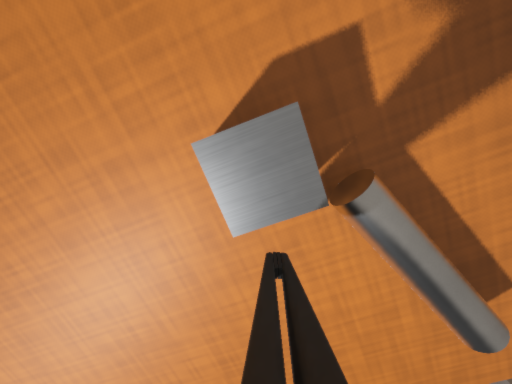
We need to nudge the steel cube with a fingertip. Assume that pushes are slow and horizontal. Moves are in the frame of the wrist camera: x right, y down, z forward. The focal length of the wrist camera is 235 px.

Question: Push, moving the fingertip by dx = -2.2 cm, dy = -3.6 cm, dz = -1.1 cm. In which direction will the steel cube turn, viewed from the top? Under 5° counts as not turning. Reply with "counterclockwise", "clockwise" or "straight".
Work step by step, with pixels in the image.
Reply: The push goes from (276, 256) to (236, 193).
In the image, it goes mostly up.
The center of mass is at (262, 165).
The push's line passes left of the center of mass.
Pushing up, left of the center of mass, turns it clockwise.
Answer: clockwise
